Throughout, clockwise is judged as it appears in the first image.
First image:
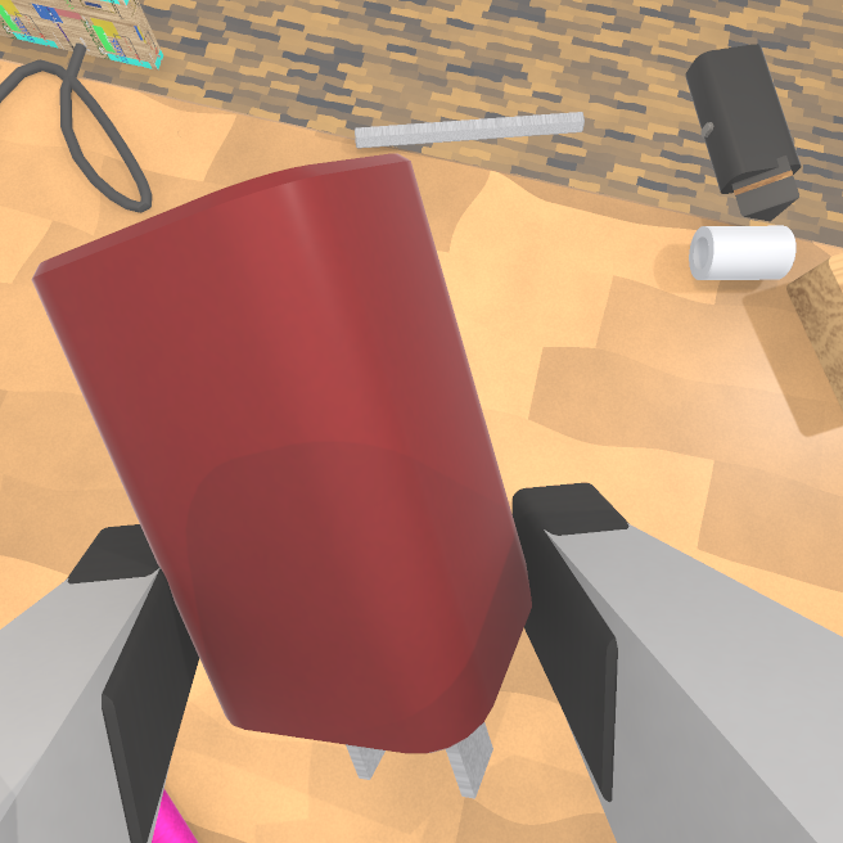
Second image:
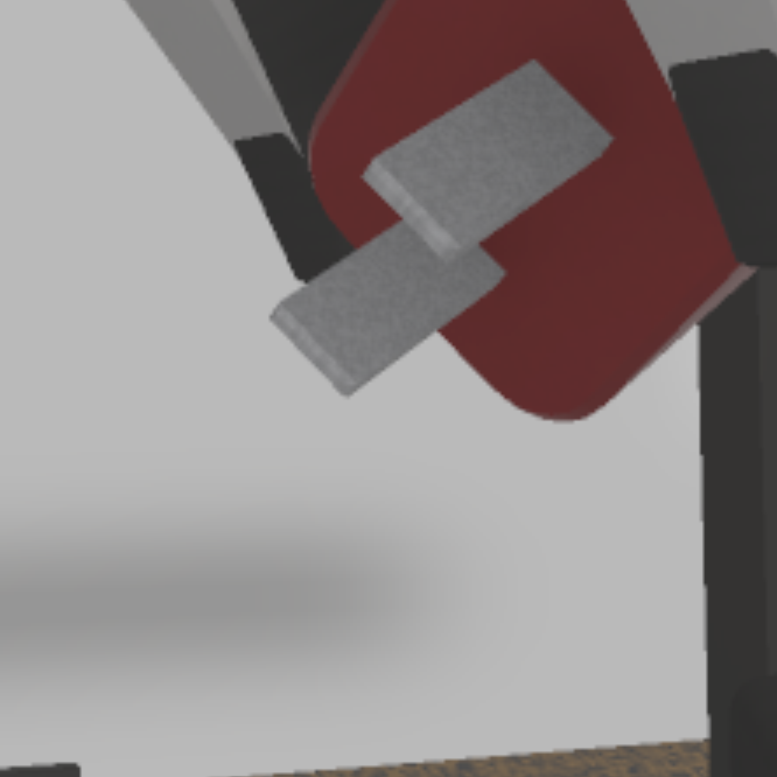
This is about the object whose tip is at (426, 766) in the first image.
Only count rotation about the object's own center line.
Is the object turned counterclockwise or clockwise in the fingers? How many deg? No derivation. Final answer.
clockwise, 31°
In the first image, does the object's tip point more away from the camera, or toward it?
away
